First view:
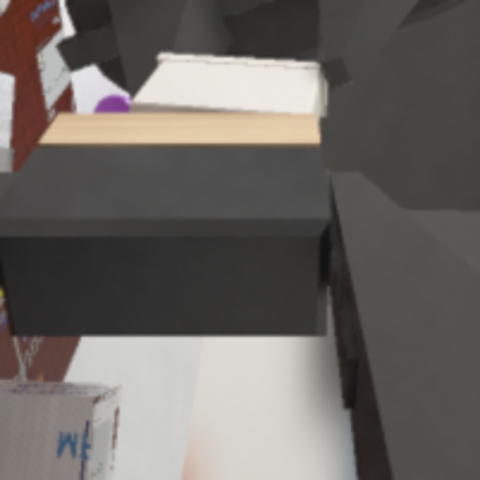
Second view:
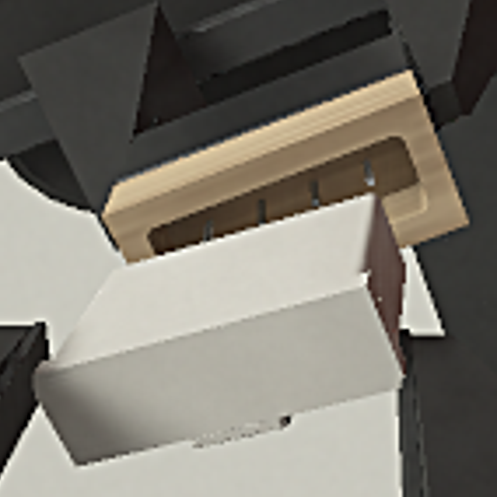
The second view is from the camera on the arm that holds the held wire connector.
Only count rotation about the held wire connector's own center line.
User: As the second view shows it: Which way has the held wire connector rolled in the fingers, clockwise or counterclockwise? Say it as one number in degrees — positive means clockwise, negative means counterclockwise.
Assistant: -21.3

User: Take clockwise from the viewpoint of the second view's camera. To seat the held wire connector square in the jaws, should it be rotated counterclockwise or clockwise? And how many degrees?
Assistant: 21.3° clockwise

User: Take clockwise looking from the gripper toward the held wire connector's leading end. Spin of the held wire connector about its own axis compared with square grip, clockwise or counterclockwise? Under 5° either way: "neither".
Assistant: counterclockwise

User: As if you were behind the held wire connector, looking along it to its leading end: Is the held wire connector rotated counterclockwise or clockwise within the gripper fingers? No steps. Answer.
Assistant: counterclockwise
